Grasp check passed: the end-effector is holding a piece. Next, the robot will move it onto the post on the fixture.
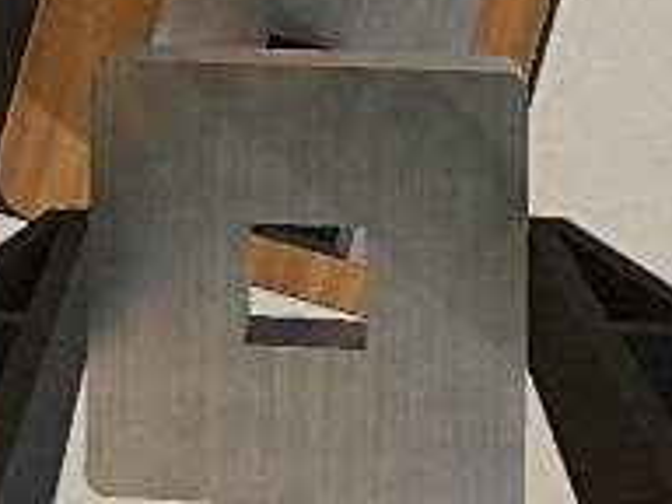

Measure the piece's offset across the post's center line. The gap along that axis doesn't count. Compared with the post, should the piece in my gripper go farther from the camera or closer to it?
It should go closer to the camera.

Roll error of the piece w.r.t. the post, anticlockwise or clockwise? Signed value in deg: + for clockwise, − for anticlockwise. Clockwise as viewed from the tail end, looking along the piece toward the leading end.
-15

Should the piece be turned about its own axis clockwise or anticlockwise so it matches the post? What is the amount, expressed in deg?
clockwise, 15°

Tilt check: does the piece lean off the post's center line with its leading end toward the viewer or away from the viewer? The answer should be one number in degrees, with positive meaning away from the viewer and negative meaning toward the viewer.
1

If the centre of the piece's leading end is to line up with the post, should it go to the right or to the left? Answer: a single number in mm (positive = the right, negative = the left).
1

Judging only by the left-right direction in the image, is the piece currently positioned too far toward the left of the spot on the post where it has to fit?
Yes

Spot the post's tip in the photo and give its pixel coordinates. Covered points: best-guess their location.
[313, 206]

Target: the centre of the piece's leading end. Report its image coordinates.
[308, 259]

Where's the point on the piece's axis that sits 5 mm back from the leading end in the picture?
[305, 280]

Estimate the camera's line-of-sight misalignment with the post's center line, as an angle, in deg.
17°

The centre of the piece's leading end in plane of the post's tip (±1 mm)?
no

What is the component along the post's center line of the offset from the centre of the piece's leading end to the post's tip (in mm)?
7 mm

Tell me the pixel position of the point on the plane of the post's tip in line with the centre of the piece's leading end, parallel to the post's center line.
[305, 231]
